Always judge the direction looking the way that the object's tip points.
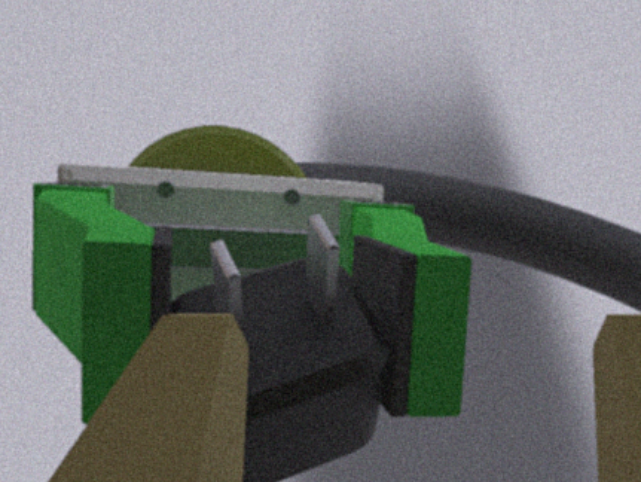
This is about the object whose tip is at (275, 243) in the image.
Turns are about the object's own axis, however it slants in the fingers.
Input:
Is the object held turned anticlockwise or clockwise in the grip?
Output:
Clockwise

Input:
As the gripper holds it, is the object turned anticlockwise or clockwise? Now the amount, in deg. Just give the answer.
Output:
18° clockwise
